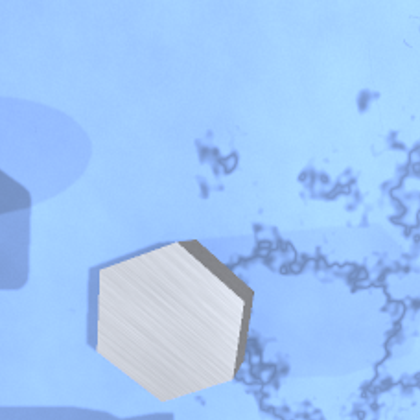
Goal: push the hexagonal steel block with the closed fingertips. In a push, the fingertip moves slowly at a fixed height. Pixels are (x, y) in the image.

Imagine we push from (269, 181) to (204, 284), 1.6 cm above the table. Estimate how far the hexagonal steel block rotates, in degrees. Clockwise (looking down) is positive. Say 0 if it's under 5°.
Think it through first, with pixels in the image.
In the image, it goes mostly down.
The center of mass is at (179, 320).
The push's line passes through the center of mass.
Pushing down, through the center of mass, slides it with almost no turn.
Answer: 0
